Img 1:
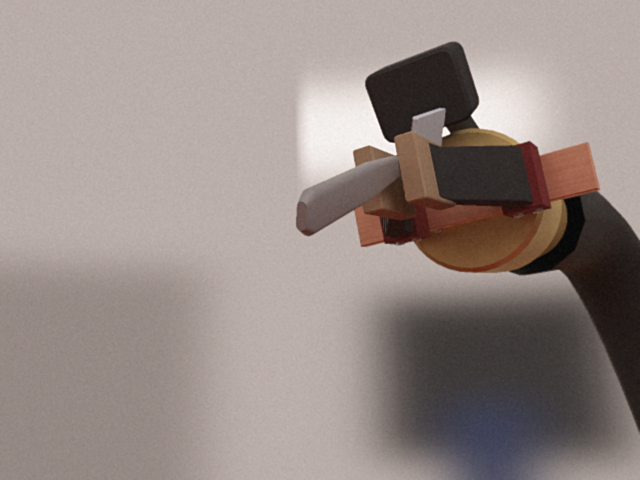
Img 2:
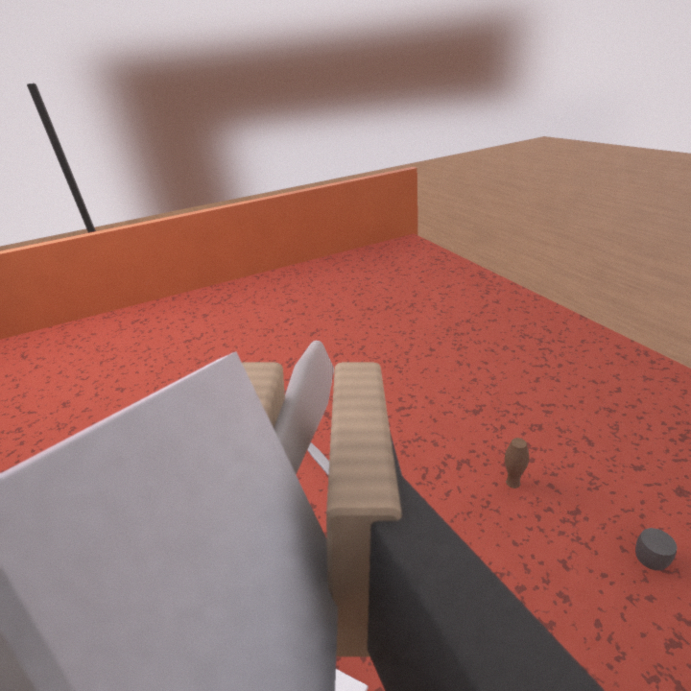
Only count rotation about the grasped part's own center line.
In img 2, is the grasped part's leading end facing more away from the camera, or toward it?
away

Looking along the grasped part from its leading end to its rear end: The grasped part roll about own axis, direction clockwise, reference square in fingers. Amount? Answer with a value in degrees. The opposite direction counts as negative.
+24.2

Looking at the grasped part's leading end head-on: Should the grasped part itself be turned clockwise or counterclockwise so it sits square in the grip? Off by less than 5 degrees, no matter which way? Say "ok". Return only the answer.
counterclockwise

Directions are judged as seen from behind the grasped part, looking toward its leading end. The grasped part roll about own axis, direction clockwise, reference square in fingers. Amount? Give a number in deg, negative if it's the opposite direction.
-24.2
